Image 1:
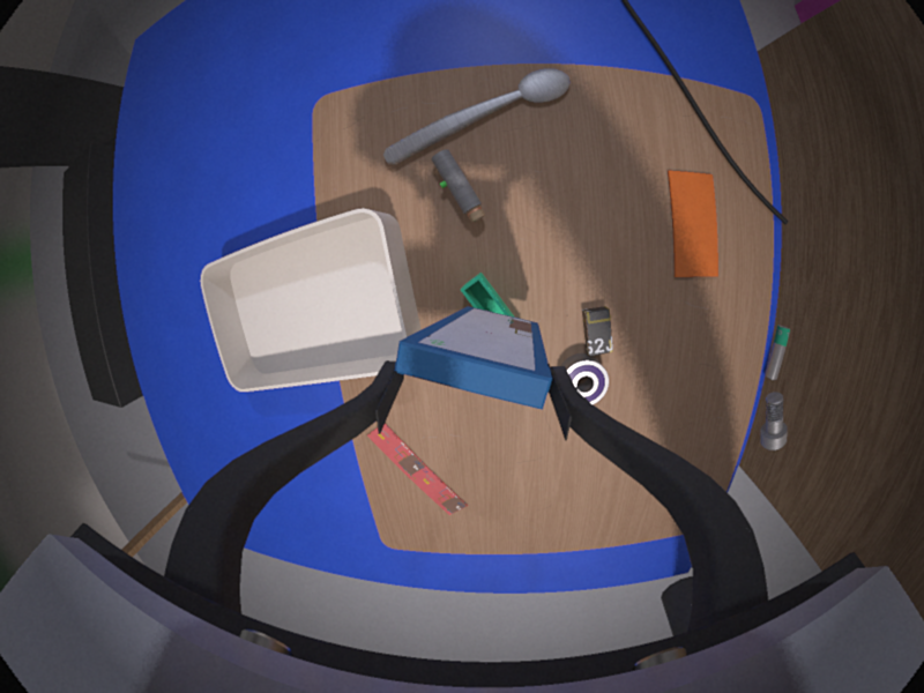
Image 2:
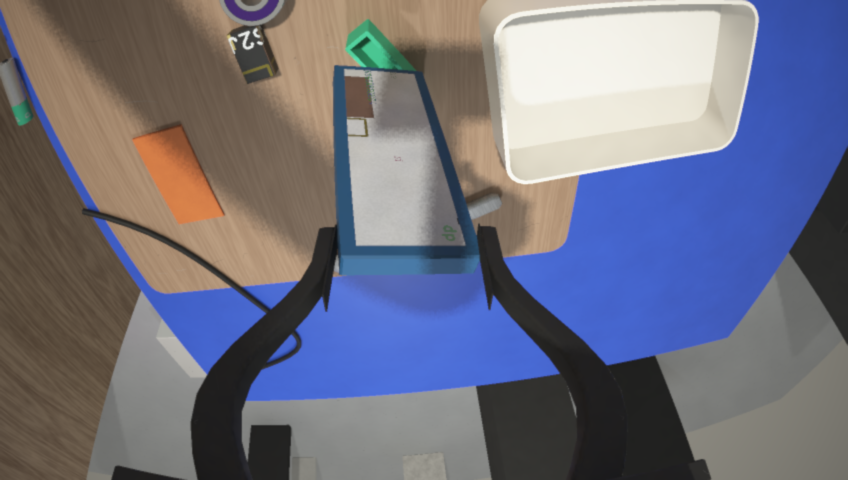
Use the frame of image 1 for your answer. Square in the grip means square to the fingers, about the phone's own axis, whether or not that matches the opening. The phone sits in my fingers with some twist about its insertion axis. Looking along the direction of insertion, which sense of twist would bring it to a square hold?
Counterclockwise

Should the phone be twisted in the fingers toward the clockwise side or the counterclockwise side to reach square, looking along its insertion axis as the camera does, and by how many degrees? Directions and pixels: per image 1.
the counterclockwise side, 10 degrees

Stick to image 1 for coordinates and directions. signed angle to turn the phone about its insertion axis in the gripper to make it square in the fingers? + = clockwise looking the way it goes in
-10°

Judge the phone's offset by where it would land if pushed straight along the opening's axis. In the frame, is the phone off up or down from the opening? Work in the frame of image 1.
down

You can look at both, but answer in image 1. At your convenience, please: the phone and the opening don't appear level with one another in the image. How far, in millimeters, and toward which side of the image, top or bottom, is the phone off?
Toward the bottom, 3.2 mm

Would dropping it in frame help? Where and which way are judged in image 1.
No

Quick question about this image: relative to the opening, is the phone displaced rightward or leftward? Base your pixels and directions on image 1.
It's displaced rightward.

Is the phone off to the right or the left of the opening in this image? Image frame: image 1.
The right

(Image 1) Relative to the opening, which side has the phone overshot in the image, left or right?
Right

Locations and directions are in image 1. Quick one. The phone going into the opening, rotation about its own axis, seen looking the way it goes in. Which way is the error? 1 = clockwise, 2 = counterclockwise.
2

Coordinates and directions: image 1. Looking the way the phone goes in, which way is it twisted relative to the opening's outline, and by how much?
Counterclockwise, 42°

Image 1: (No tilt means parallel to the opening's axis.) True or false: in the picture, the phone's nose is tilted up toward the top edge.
False

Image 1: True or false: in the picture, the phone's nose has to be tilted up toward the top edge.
True

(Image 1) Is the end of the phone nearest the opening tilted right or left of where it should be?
right

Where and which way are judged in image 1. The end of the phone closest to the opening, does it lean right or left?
It leans right.
